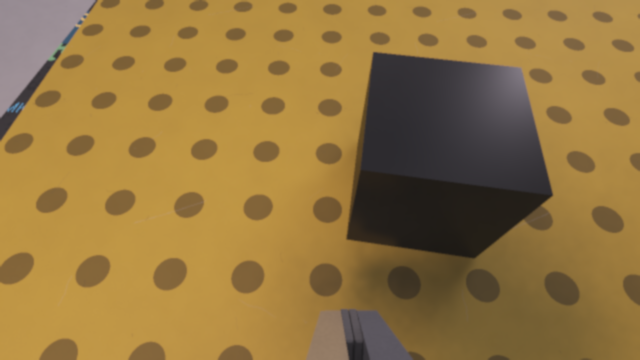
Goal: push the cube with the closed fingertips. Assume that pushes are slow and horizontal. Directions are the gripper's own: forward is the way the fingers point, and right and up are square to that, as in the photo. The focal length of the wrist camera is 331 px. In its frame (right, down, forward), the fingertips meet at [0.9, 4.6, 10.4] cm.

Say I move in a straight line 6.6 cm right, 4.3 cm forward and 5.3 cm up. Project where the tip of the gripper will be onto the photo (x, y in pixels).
[493, 151]

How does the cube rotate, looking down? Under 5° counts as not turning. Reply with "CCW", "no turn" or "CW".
CCW

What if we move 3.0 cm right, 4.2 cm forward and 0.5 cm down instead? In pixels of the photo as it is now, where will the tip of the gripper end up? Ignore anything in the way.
[405, 284]

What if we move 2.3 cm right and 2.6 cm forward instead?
[399, 288]
